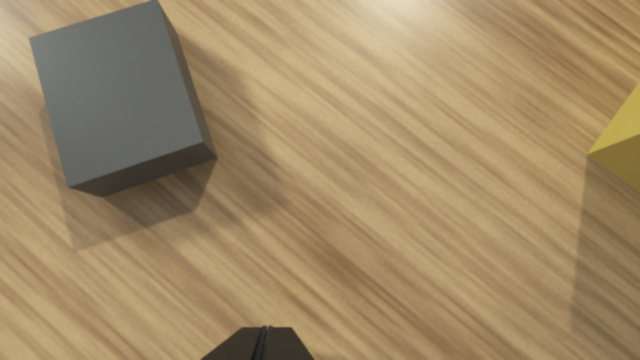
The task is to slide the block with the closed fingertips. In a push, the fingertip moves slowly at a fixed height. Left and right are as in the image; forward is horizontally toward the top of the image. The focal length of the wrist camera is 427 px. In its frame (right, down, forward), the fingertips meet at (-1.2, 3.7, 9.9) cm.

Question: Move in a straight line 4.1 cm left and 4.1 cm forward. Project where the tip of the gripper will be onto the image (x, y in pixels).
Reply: (104, 166)

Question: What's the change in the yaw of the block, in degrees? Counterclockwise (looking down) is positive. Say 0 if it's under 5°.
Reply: -18

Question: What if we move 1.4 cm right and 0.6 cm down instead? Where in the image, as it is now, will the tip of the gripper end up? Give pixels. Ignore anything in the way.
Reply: (325, 334)

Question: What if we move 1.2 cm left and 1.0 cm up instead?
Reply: (206, 348)
